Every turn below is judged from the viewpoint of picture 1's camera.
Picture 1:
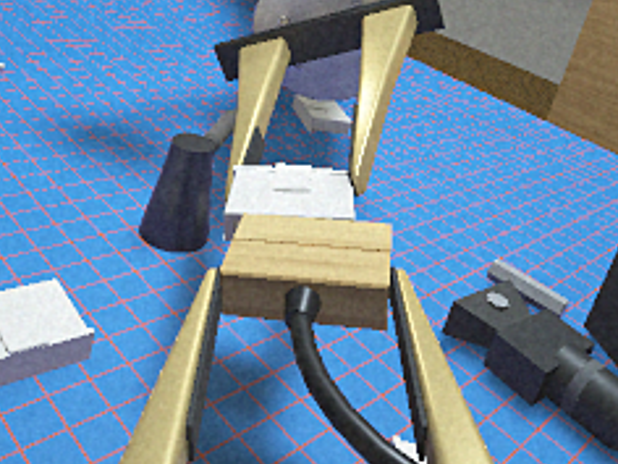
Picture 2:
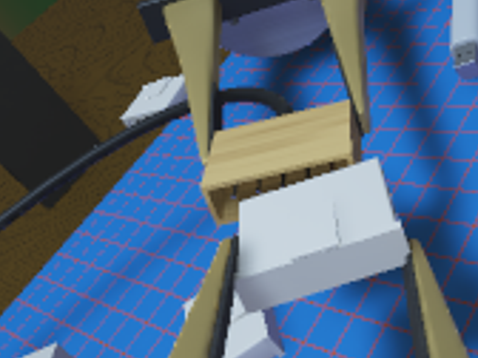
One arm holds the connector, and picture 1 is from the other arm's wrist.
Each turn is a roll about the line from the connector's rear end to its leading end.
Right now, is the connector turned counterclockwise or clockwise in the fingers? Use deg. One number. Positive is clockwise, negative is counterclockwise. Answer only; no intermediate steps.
19
